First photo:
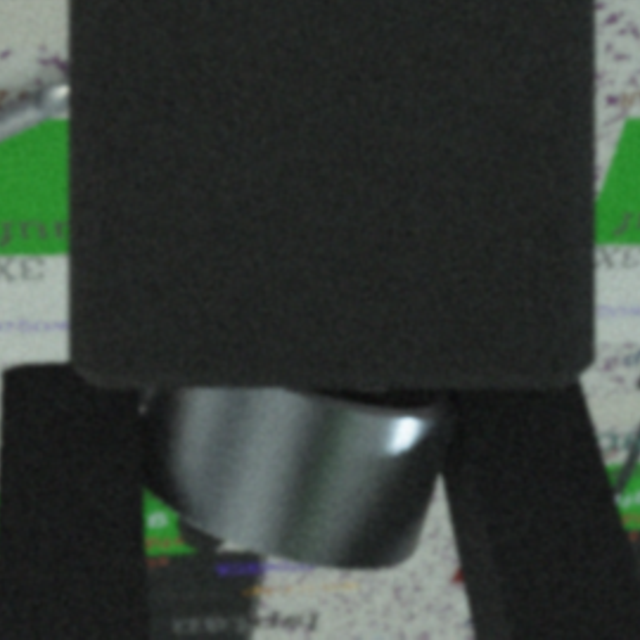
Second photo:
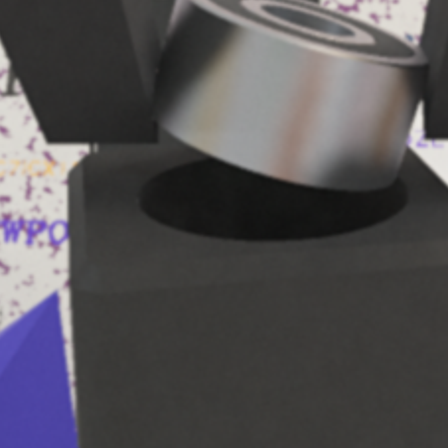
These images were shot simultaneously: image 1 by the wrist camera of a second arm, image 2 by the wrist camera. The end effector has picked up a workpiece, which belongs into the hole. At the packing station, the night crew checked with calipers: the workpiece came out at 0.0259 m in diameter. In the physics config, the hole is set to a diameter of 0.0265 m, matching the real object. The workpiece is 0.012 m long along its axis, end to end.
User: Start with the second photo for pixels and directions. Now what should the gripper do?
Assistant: Tilt the workpiece's rear end 17.1 degrees left, pivoting on its leading end. Move the workpiece 5.2 mm to the near side. Then push it straight in.
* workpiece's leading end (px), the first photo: (315, 356)
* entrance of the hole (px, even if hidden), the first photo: (325, 327)
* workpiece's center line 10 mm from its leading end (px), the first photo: (281, 469)
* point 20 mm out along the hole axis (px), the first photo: (325, 569)
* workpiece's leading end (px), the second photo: (272, 137)
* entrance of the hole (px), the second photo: (273, 191)
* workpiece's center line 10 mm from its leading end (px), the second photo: (300, 43)
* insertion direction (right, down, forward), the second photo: [0.01, 0.97, 0.23]
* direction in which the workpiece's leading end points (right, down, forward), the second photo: [-0.28, 0.94, 0.20]
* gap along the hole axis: 4.0 mm
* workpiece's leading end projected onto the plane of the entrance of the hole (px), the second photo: (273, 174)
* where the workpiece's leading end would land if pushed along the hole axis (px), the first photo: (315, 310)

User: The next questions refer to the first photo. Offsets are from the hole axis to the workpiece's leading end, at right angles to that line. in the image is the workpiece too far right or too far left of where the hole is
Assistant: too far left

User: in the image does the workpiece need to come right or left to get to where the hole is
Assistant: right
